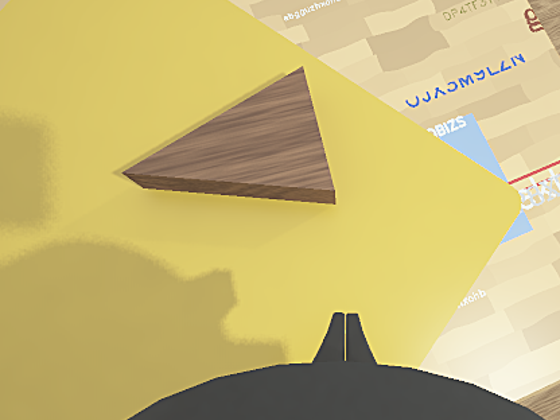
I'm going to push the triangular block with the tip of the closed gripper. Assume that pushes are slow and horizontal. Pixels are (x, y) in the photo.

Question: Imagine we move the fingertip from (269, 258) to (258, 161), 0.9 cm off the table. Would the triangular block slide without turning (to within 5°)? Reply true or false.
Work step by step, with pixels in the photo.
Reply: In the photo, it goes mostly up.
The center of mass is at (258, 151).
The push's line passes through the center of mass.
Pushing up, through the center of mass, slides it with almost no turn.
Answer: true
